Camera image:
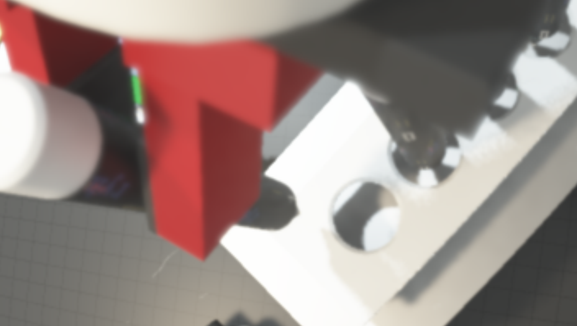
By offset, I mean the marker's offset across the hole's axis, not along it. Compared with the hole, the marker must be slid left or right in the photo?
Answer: Right

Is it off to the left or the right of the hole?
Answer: left

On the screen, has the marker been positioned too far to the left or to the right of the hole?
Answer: It has been positioned too far to the left.
